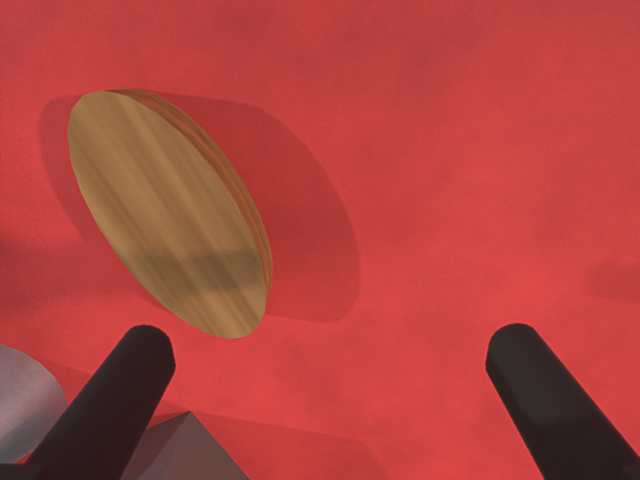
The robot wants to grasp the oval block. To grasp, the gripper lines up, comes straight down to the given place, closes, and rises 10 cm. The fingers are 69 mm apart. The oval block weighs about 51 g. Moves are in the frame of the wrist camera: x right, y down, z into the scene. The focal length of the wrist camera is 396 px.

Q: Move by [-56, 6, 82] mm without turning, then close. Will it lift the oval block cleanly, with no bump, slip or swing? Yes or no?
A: No

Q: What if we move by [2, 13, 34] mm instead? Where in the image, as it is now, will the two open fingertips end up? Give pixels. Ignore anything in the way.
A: [221, 364] and [445, 363]

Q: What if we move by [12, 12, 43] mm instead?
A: [258, 351] and [468, 351]

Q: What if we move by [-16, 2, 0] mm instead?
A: [104, 361] and [415, 361]

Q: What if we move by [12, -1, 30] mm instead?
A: [250, 321] and [483, 320]
